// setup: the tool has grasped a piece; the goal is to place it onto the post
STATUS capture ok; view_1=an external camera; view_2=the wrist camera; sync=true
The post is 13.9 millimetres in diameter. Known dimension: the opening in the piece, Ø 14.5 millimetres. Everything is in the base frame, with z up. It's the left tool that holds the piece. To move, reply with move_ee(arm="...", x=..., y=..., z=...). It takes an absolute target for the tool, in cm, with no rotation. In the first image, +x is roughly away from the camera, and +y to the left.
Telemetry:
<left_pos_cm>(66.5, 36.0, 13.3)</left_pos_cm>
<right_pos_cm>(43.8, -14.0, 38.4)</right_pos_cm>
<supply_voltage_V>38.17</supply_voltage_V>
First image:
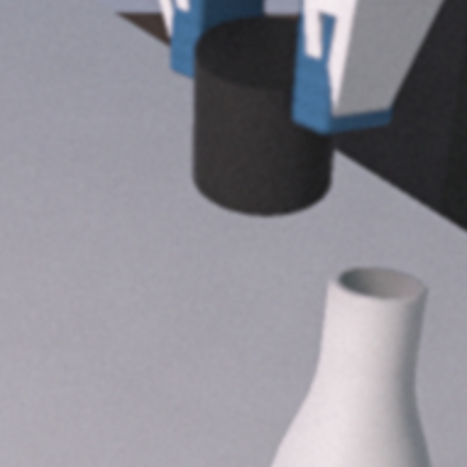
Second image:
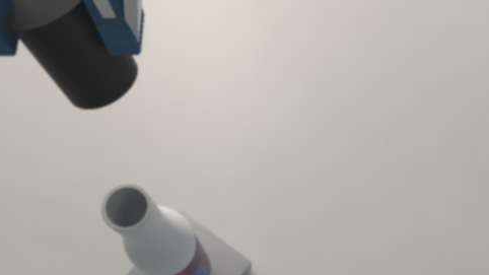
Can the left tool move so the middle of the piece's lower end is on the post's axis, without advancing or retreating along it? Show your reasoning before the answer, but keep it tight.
Now at (66.5, 36.0, 13.3)
Move by (1.5, -1.7, 0.0)
x: 66.5 + 1.5 = 68.0
y: 36.0 - 1.7 = 34.3
z: 13.3 + 0.0 = 13.3
So: move_ee(arm="left", x=68.0, y=34.3, z=13.3)
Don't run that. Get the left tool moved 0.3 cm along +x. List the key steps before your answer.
Now at (66.5, 36.0, 13.3)
Move by (0.3, 0.0, 0.0)
x: 66.5 + 0.3 = 66.8
y: 36.0 + 0.0 = 36.0
z: 13.3 + 0.0 = 13.3
So: move_ee(arm="left", x=66.8, y=36.0, z=13.3)
